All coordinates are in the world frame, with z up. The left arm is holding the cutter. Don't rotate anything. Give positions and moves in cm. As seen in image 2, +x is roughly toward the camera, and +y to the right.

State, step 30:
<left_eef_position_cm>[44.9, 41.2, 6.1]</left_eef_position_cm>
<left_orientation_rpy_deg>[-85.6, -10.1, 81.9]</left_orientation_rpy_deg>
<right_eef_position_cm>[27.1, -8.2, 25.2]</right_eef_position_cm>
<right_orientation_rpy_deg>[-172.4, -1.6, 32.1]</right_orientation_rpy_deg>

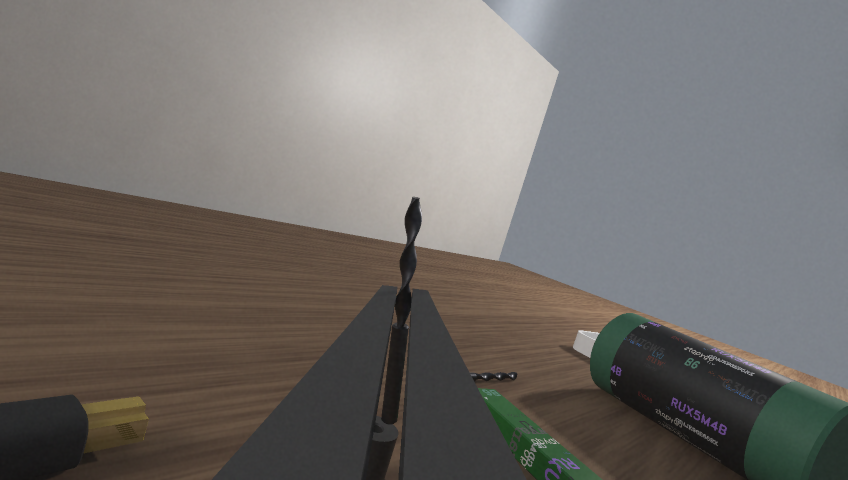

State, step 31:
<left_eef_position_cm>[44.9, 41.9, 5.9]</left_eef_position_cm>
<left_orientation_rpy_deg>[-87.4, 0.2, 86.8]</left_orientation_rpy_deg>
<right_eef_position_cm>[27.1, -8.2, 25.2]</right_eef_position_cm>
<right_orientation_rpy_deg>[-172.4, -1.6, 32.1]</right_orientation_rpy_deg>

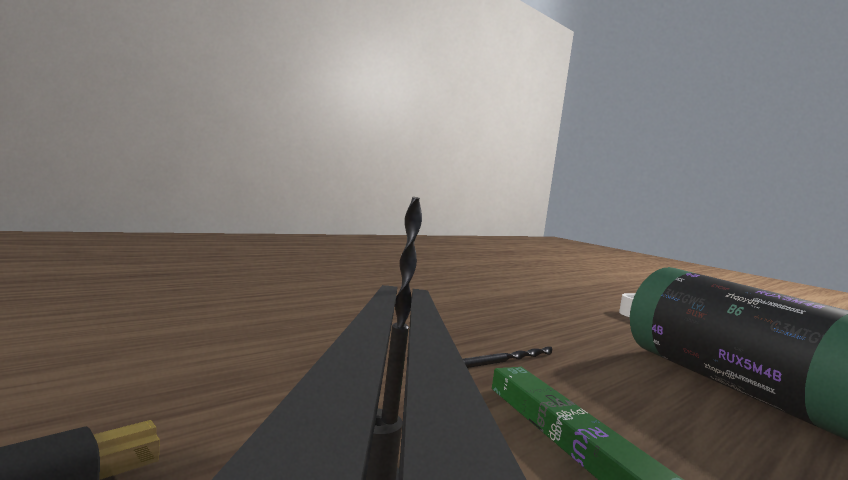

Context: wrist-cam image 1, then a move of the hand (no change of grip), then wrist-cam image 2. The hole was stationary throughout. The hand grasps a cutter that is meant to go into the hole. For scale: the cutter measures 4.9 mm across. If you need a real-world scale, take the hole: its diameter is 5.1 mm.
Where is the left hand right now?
[44.9, 41.9, 5.9]
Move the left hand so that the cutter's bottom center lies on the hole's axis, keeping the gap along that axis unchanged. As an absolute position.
[44.7, 41.6, 5.9]
